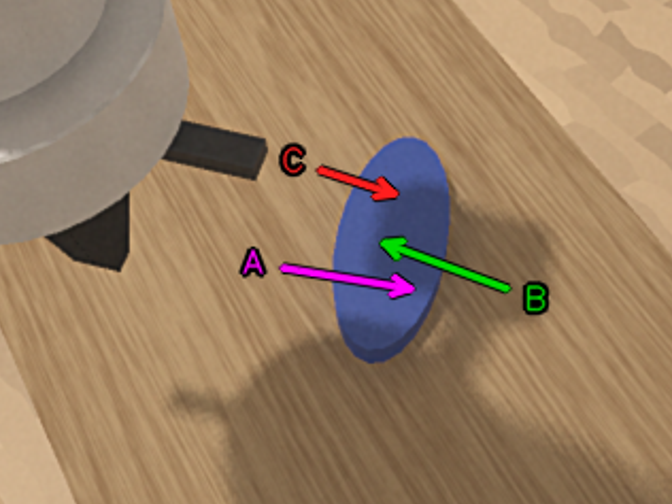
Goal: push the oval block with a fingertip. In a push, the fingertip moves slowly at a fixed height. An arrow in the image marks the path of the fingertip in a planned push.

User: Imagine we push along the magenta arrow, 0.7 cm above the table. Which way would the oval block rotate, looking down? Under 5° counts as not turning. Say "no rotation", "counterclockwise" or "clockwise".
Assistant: counterclockwise
